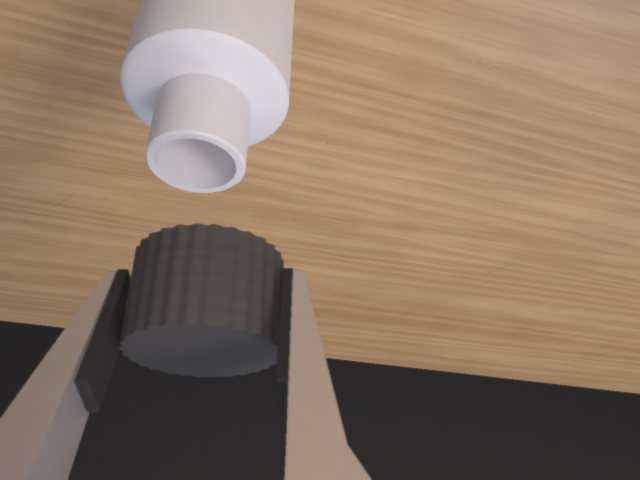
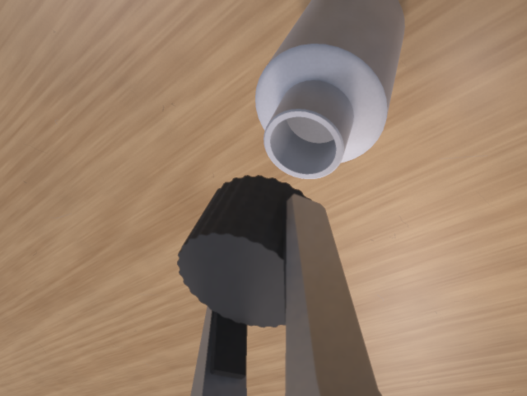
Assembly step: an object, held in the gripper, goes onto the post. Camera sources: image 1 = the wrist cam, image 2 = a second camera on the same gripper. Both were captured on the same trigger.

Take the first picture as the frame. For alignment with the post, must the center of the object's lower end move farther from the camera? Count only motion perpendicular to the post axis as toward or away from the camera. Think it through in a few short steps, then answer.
The first picture: leading end at (210, 261), post at (195, 165)
The second picture: leading end at (267, 224), post at (302, 146)
Let g be the gap along the axis, d the offset away from the first picture's camera, and s the offset to the right in the first picture
s ≈ 6.5 mm
In the first picture it looks 20.2 mm out along the axis: 0.8 g + 0.6 d - 0.02 s = 20.2
In the second picture it looks -0.4 mm across the axis (right is positive): -0.87 d - 0.49 s = -0.4
Solving: g = 27.8 mm, d = -3.2 mm
Answer: Yes
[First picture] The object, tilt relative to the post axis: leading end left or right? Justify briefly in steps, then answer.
Leading end at (210, 261)
20 mm back along its center line: (202, 349)
If it were straight, that would be at (199, 348)
The difference has a component of 2.8 px right
At about 5.04 px/mm, that's 2.8 / 5.04 = 0.6 mm
Its back end leans asin(0.6 / 20) = 2° that way, so its leading end points left
Answer: Left
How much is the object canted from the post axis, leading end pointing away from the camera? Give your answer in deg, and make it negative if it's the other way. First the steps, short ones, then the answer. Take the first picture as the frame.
If it were straight, the object would be seen about 62° from end-on
It's seen about 62° from end-on
Its back end leans 62 - 62 = 0°
Answer: 0
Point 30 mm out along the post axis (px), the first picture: (178, 273)
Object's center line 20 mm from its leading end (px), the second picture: (241, 281)
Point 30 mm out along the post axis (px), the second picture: (274, 212)
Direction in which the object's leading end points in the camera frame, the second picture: [0.31, -0.63, 0.71]
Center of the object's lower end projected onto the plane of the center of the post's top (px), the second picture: (293, 163)
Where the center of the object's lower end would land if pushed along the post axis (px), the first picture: (223, 161)
